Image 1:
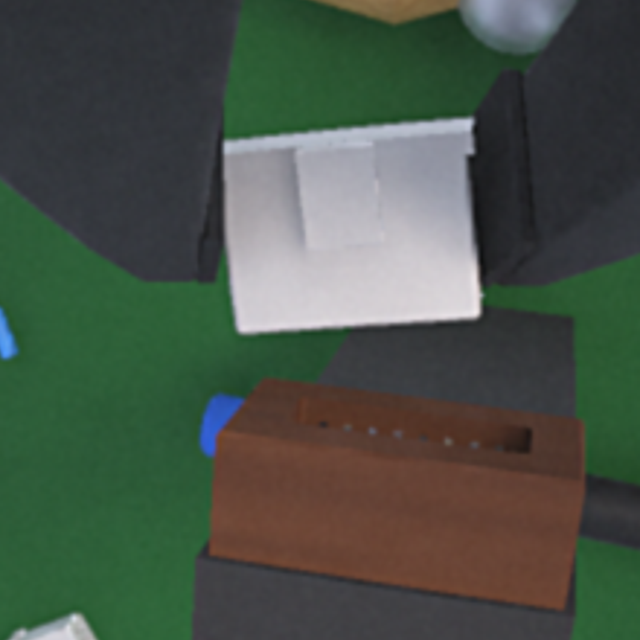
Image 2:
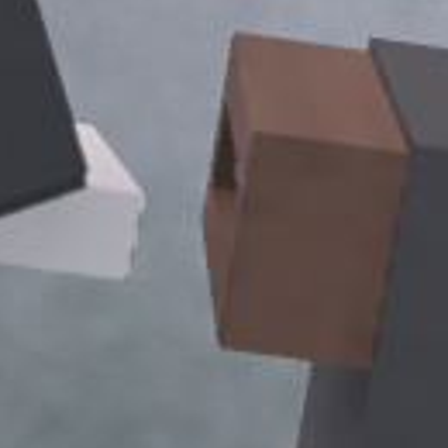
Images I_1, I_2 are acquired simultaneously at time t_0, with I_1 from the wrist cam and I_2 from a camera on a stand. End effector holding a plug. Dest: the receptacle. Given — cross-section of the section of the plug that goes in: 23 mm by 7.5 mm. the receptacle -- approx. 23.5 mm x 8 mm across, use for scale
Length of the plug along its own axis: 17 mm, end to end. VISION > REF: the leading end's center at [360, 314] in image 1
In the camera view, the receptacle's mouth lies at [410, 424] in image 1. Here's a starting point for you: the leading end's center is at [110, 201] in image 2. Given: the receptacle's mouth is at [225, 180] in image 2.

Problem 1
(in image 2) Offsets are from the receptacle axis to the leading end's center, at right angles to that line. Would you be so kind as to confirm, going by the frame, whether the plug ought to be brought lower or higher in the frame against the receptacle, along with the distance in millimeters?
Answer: Higher, 3.2 mm
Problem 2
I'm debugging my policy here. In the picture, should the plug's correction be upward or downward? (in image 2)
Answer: Upward
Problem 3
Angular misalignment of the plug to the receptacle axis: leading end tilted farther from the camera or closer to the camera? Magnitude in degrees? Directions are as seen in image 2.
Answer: farther, 11°
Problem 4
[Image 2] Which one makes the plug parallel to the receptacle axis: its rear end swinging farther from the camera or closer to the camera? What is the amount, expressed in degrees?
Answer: farther, 11°
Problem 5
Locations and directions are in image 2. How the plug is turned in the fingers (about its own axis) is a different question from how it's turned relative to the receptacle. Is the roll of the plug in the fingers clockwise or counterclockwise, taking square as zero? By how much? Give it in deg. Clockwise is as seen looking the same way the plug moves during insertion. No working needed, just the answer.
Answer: clockwise, 15°
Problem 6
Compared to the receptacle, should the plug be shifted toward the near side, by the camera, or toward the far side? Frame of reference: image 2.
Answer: Toward the far side, 5.3 mm.
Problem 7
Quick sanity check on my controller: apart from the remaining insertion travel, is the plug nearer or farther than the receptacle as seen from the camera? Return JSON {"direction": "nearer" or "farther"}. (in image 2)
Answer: {"direction": "nearer"}
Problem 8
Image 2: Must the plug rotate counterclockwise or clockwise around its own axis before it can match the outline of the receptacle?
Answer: clockwise
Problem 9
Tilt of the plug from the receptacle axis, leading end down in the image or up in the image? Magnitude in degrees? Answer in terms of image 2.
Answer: down, 1°
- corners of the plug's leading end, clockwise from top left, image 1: [250, 311], [481, 296], [480, 318], [235, 334]
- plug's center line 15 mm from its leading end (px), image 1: [342, 160]
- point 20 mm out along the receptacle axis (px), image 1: [429, 218]
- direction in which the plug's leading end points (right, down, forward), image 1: [0.16, 0.92, 0.35]
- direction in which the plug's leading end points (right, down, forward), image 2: [0.95, 0.17, 0.25]
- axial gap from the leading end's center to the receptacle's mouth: 0.0097 m
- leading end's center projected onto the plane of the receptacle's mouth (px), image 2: [225, 217]
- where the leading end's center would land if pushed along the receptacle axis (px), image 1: [352, 411]
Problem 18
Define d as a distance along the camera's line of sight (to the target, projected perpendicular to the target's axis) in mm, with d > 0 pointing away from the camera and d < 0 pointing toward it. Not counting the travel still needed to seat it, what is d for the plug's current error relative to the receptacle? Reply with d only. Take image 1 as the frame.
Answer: 2.2
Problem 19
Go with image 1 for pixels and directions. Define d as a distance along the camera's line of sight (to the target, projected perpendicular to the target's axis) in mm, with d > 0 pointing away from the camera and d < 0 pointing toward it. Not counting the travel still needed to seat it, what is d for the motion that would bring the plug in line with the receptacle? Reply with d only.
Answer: -2.2
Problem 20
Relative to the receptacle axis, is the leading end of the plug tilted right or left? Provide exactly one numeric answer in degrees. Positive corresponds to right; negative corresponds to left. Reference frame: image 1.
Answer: 10
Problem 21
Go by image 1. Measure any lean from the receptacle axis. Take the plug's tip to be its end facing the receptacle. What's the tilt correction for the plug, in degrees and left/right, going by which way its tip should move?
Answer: 10° left
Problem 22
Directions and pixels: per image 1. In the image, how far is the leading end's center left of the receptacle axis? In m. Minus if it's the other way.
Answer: 0.0057
